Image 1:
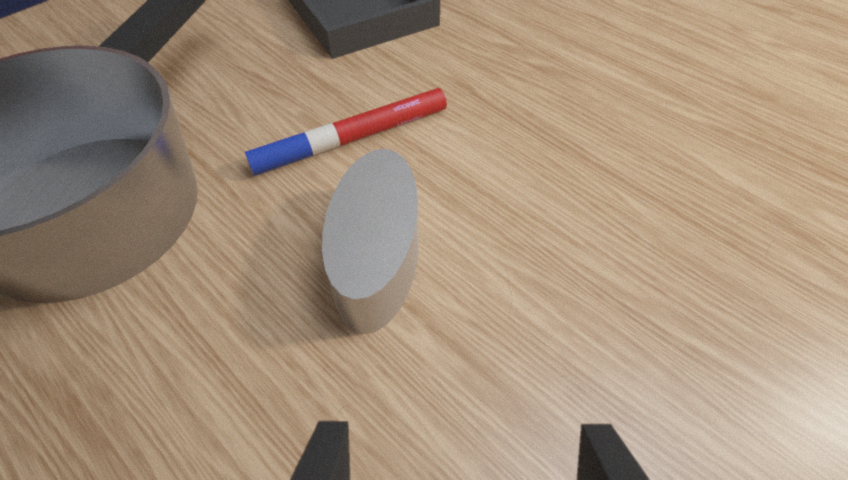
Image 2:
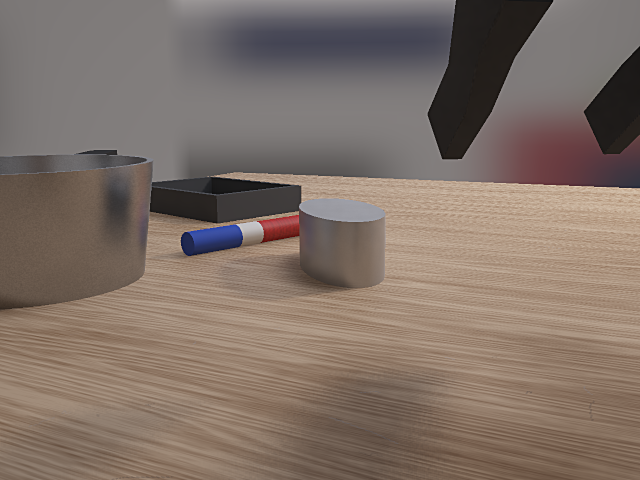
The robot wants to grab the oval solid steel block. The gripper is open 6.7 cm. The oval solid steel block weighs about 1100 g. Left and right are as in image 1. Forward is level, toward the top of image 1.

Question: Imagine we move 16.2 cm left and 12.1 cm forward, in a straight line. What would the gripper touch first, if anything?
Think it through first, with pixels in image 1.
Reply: Path of the gripper's tip: (463, 458) to (79, 165)
Height above the table: 8.4 cm to 8.4 cm
Nothing is in the way.
Answer: Nothing
